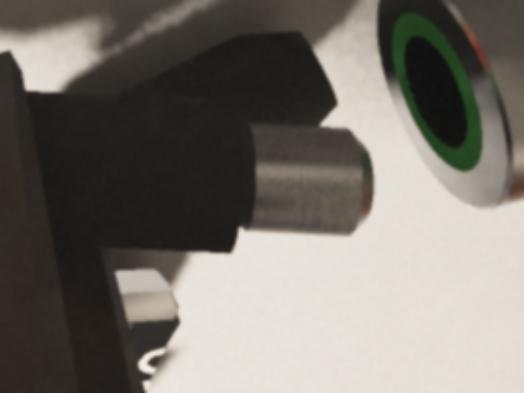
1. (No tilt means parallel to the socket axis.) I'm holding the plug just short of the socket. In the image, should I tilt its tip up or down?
Up
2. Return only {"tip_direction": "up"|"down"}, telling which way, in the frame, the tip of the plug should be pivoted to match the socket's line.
{"tip_direction": "up"}
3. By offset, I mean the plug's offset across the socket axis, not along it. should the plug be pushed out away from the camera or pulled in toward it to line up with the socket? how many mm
pulled in toward the camera, 4.3 mm
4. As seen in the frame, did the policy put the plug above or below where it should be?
Below
